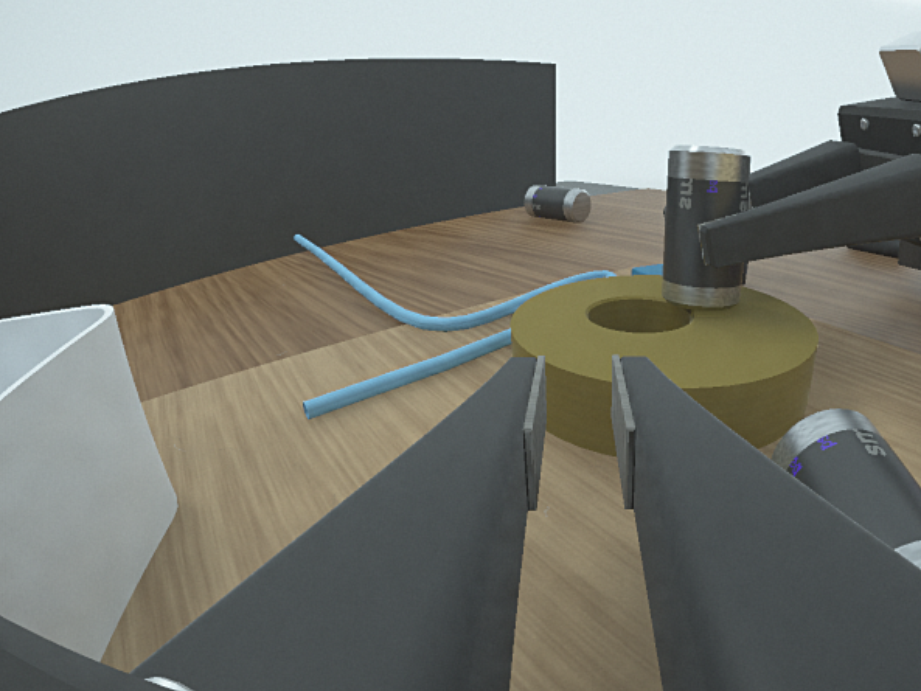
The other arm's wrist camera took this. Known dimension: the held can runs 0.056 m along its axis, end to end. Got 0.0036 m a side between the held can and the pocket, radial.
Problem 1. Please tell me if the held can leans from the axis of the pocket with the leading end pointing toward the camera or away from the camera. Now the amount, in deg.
toward, 5 deg
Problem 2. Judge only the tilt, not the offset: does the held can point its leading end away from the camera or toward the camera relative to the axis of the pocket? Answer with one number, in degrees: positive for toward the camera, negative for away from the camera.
5
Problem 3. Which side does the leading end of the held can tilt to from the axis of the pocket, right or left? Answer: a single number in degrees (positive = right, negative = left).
-1
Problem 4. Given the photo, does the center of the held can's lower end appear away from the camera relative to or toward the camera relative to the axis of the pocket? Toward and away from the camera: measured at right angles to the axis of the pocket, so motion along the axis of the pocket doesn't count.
away
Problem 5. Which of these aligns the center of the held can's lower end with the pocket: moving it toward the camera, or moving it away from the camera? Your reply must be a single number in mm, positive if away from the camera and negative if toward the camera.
-11.7
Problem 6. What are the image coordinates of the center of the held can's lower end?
(700, 302)
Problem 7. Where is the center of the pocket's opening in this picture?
(639, 312)
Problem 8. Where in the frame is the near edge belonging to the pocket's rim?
(635, 331)
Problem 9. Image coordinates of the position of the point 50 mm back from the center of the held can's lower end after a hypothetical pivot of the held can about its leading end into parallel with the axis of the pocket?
(708, 166)
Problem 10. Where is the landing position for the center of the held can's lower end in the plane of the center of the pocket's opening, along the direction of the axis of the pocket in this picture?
(700, 305)
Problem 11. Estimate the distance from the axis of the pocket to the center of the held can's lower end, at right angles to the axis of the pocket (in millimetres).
24.6 mm
